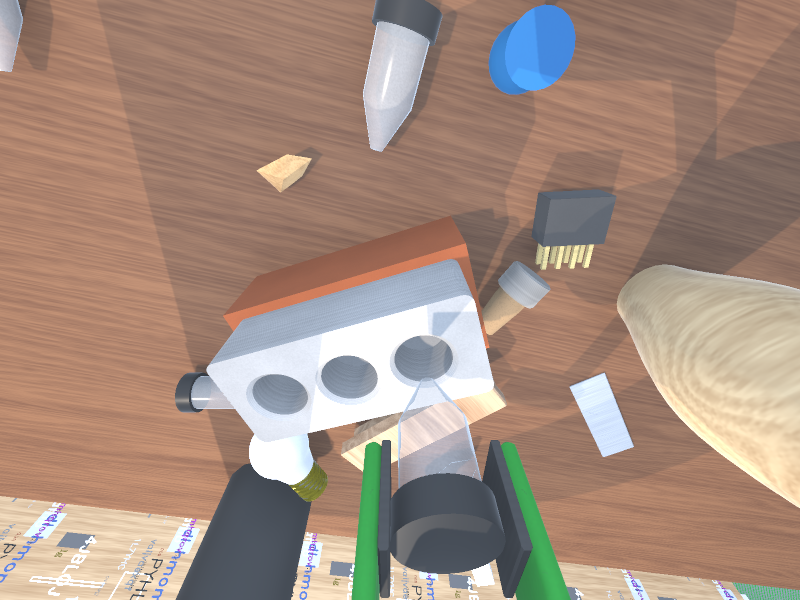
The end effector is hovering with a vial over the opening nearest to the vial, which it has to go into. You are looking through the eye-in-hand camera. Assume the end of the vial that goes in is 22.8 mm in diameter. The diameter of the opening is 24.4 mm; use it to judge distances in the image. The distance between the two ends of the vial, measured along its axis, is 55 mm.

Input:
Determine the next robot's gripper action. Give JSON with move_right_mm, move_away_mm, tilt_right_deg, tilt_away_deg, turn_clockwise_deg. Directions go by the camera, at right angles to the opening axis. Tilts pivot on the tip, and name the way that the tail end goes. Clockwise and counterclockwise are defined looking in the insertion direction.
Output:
{"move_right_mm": -0.4, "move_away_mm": -0.1, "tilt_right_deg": 0, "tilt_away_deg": 0, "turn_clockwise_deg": 0}
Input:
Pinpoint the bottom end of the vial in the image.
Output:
(427, 383)
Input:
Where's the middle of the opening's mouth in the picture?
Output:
(423, 362)
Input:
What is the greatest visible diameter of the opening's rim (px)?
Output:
59 px
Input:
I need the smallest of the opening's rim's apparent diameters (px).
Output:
46 px
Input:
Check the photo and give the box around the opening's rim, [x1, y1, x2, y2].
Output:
[394, 338, 453, 384]
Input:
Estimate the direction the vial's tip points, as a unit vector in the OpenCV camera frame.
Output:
[0.00, -0.49, 0.87]
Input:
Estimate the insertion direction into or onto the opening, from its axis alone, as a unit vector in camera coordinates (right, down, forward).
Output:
[0.00, -0.49, 0.87]
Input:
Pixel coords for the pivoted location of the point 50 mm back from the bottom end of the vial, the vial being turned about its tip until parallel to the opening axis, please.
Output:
(443, 522)
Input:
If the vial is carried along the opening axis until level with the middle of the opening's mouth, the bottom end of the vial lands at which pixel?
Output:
(424, 362)
